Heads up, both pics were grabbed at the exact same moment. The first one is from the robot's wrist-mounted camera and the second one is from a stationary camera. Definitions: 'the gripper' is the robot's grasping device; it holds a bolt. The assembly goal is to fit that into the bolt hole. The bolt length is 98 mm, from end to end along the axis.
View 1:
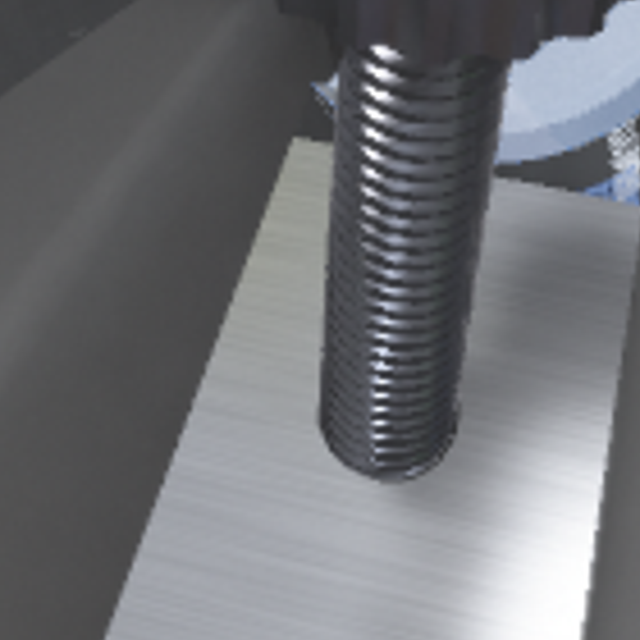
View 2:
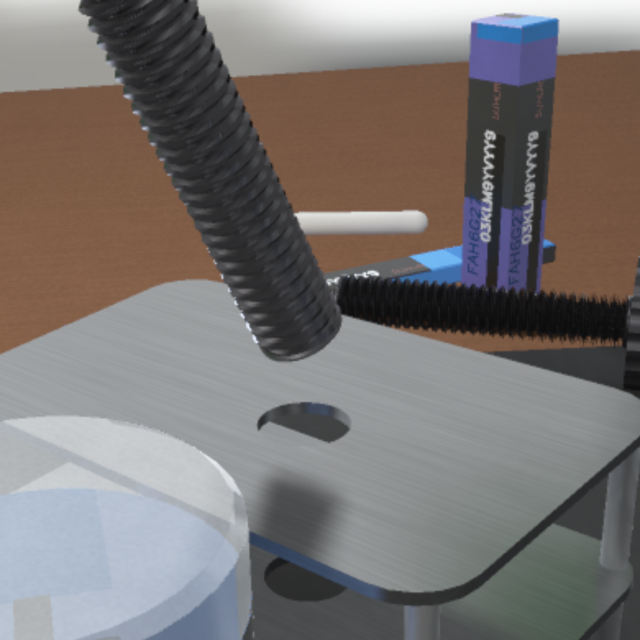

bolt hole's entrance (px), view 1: (392,413)
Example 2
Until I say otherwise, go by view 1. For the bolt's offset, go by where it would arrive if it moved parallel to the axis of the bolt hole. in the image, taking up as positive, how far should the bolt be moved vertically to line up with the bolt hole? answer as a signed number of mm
+3 mm
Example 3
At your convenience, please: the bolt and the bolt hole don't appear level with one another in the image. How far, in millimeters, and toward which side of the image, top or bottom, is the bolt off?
Toward the bottom, 3 mm
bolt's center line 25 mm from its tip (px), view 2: (246,223)
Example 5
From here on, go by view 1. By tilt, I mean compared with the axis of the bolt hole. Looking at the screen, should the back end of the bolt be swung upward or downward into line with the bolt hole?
downward
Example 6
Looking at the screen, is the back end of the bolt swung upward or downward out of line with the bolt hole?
upward
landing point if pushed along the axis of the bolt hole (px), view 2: (303,413)
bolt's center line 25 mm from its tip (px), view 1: (398,302)
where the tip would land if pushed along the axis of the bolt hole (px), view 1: (405,440)
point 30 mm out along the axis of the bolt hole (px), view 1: (351,373)
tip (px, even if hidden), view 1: (385,422)
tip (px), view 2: (301,333)
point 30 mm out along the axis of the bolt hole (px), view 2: (299,266)
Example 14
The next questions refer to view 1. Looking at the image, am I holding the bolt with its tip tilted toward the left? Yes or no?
Yes
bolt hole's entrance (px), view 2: (304,423)
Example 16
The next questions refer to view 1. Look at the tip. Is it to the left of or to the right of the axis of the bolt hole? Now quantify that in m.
0.002 m right
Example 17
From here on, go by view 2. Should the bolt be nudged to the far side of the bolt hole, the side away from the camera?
No
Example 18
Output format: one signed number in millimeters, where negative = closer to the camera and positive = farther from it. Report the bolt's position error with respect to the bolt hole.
4
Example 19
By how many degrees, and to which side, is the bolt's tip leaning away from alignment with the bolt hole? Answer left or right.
20 degrees, right
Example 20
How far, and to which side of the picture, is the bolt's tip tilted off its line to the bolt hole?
20° to the right
